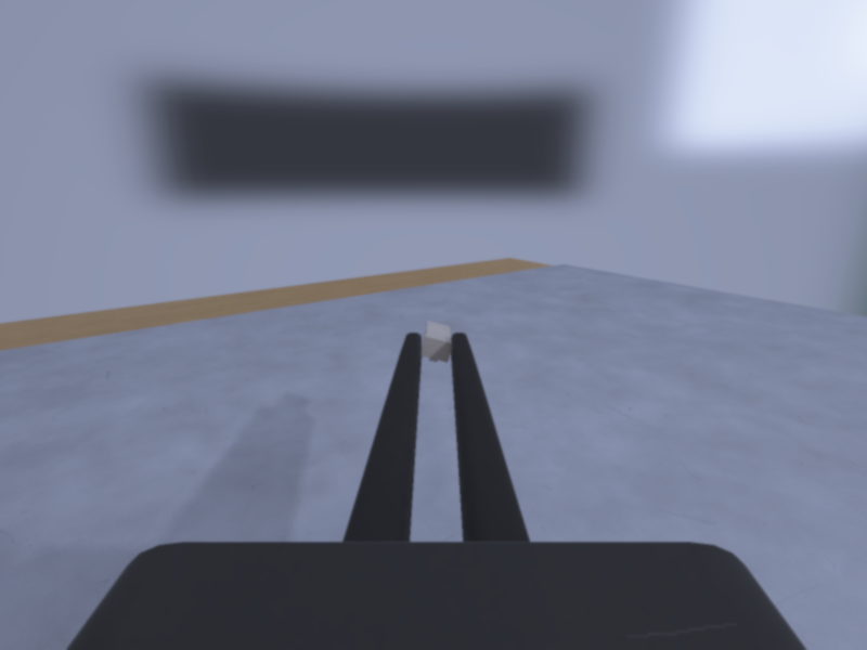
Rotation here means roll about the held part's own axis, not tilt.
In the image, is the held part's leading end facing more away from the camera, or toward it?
Away
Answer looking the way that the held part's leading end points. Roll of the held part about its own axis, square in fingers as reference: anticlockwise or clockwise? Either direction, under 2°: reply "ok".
Clockwise
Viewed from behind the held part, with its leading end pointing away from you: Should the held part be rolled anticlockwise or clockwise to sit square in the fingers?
Anticlockwise
